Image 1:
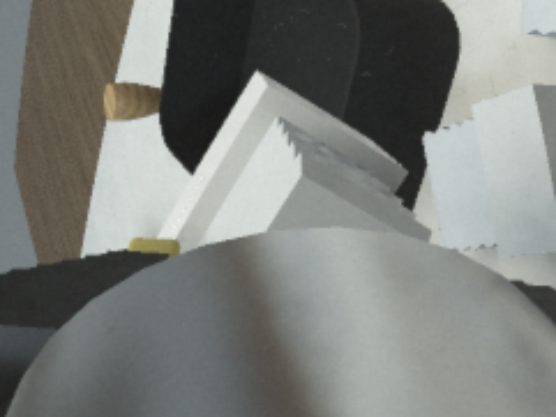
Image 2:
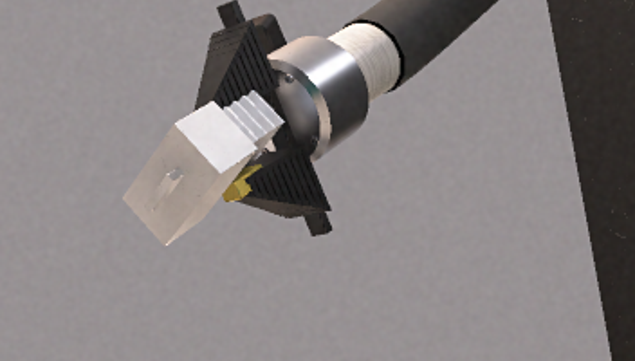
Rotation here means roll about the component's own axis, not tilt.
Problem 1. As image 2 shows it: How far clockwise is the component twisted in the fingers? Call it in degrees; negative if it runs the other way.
-27.9
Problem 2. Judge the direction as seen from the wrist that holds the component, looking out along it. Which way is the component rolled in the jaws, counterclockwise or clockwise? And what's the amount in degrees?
Clockwise, 27.9°
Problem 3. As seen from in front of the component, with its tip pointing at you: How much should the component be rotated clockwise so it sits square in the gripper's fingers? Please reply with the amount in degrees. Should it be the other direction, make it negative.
27.9
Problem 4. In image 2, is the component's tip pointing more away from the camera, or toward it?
Toward
